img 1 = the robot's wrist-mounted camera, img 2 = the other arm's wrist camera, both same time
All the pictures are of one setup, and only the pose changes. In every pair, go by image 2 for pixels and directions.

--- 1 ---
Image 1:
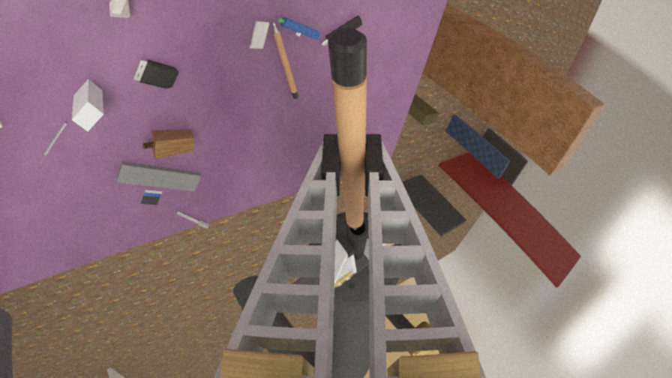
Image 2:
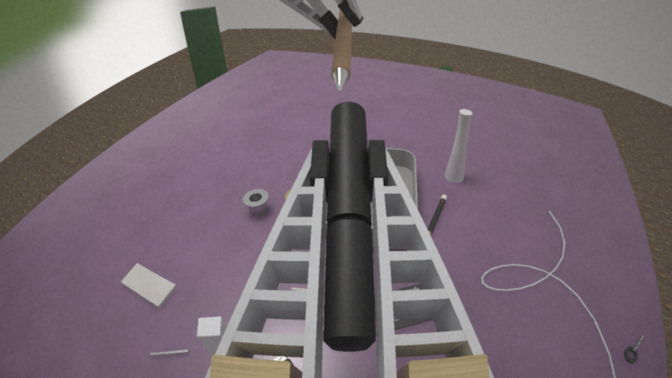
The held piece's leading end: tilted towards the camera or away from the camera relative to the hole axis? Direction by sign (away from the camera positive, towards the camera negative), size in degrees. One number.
-4
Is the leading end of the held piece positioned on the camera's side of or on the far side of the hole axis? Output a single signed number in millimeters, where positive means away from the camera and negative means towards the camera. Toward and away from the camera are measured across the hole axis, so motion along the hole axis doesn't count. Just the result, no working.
-2
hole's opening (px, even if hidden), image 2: [348, 114]
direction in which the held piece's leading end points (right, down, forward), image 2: [-0.05, 0.77, -0.64]
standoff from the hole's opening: 11 mm

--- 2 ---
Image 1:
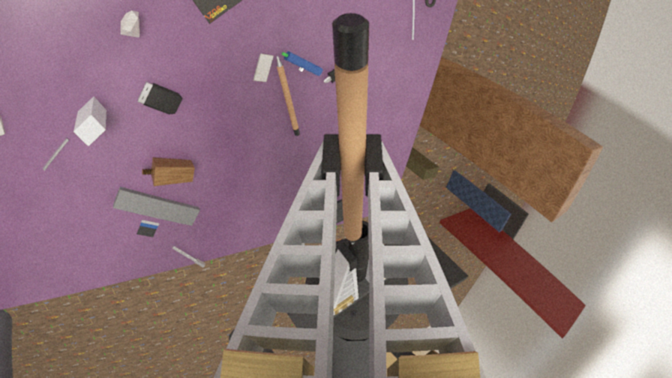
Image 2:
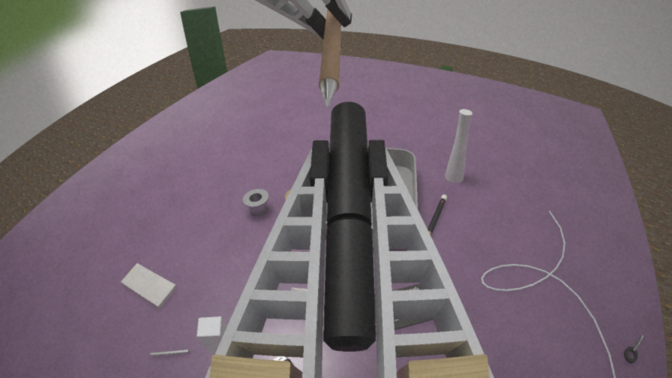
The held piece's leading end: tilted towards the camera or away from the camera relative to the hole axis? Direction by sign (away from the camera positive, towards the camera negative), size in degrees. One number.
-1
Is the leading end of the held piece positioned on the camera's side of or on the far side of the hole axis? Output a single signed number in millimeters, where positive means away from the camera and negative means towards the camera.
-3
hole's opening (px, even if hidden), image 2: [348, 114]
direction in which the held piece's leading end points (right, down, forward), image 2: [-0.02, 0.81, -0.59]
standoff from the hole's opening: 0 mm

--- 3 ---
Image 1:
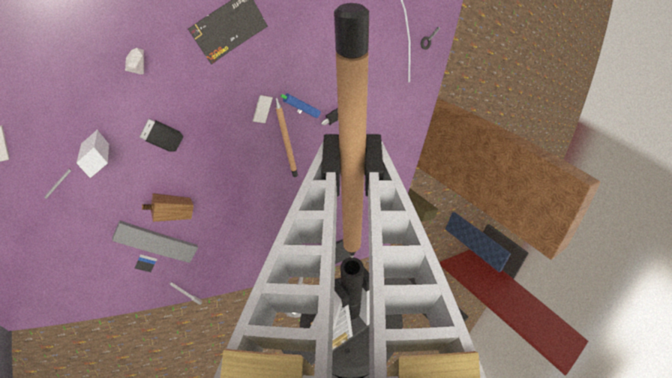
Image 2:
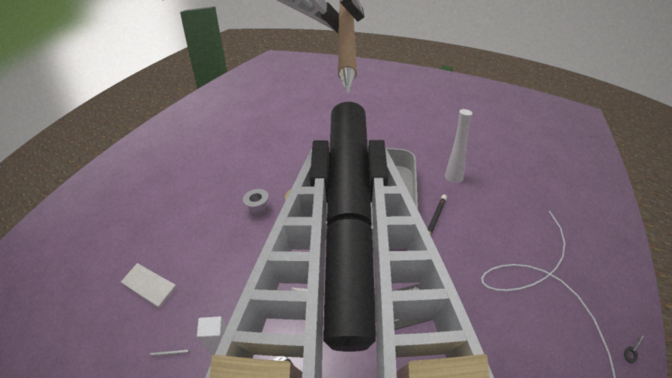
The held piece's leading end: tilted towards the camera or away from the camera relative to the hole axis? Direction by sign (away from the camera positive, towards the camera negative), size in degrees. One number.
0
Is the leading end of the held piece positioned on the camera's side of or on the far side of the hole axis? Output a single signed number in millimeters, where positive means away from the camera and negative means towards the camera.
0
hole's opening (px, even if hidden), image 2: [348, 114]
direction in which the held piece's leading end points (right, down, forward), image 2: [-0.01, 0.82, -0.58]
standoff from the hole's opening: 13 mm

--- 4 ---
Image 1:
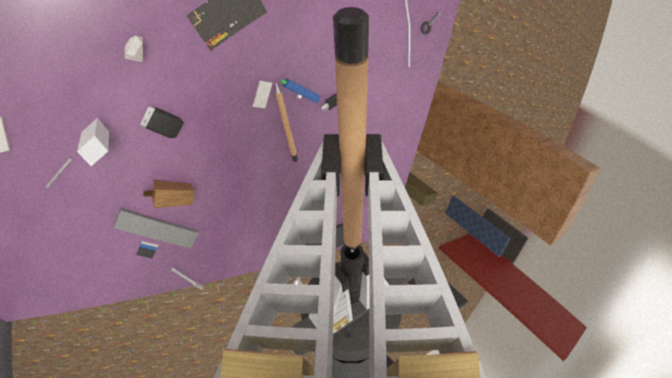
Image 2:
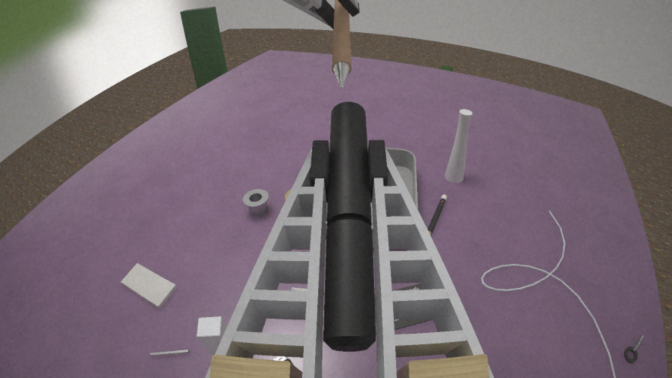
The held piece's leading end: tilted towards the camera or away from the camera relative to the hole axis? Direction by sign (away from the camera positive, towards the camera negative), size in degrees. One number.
0
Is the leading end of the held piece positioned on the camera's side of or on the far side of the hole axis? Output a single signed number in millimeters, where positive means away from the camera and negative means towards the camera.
-4
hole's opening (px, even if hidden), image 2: [348, 114]
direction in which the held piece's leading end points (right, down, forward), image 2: [-0.01, 0.82, -0.58]
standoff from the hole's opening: 11 mm

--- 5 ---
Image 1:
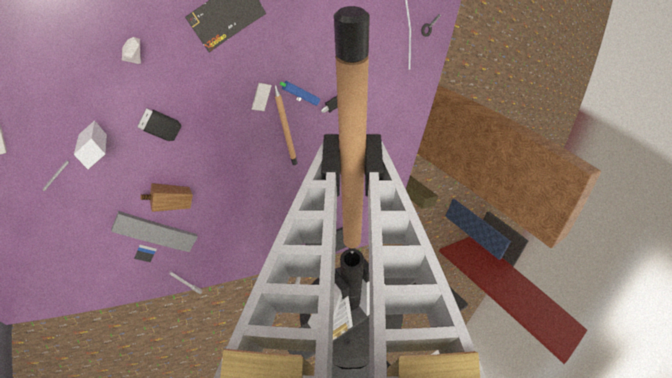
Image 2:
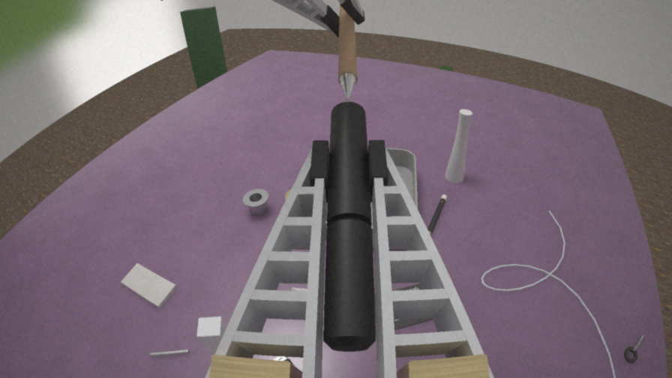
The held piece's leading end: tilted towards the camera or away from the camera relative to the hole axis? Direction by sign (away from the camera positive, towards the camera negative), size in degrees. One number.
0
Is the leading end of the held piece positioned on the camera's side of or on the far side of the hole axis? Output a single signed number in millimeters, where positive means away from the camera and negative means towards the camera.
0
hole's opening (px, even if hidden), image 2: [348, 114]
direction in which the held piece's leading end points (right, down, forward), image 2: [-0.01, 0.82, -0.58]
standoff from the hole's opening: 8 mm
